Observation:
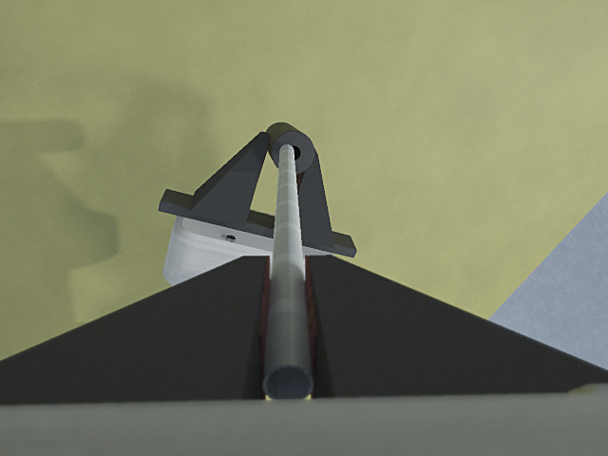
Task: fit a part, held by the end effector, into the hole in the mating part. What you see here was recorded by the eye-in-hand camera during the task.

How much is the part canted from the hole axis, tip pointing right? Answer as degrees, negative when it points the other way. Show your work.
Tip at (286, 151)
50 mm back along its center line: (287, 180)
If it were straight, that would be at (304, 172)
The difference has a component of 17.5 px left
At about 2.85 px/mm, that's 17.5 / 2.85 = 6.1 mm
Its rear end leans asin(6.1 / 50) = 7° that way, so its tip points right
So: 7

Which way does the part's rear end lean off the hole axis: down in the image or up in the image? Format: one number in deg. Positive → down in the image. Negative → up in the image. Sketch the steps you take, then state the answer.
Tip at (286, 151)
50 mm back along its center line: (287, 180)
If it were straight, that would be at (304, 172)
The difference has a component of 7.9 px down in the image
At about 2.84 px/mm, that's 7.9 / 2.84 = 2.8 mm
Its rear end leans asin(2.8 / 50) = 3° that way, so its tip points up in the image
So: 3

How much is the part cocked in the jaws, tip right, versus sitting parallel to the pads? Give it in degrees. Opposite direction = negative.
0

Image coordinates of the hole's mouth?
(293, 153)

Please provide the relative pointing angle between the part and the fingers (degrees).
0

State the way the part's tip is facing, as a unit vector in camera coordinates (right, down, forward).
[-0.04, -0.37, 0.93]

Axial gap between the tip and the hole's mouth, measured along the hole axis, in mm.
Unclear when looking along the axis: roughly 0 to 11 mm. A look from the side would settle it.

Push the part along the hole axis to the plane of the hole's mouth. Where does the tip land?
(285, 149)

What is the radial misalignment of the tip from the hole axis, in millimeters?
4.4
